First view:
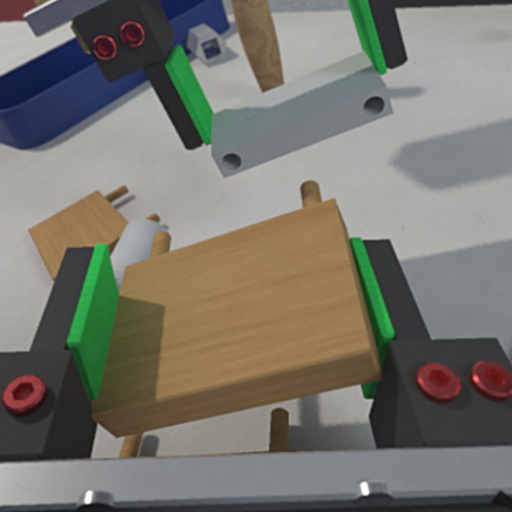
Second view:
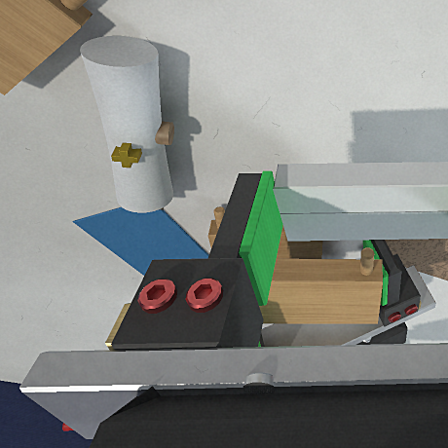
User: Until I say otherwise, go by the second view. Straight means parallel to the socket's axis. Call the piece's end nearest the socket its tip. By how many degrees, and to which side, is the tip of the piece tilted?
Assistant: 2° to the right

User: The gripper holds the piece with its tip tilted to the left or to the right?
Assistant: The tip is tilted to the right.

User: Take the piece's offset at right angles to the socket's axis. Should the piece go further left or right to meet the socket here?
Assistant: right

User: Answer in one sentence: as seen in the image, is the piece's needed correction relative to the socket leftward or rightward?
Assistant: Its needed correction is rightward.

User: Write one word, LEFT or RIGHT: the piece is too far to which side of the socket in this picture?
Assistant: LEFT

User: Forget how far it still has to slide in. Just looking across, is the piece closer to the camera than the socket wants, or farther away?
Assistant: farther away

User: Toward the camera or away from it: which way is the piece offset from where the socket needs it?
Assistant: Away
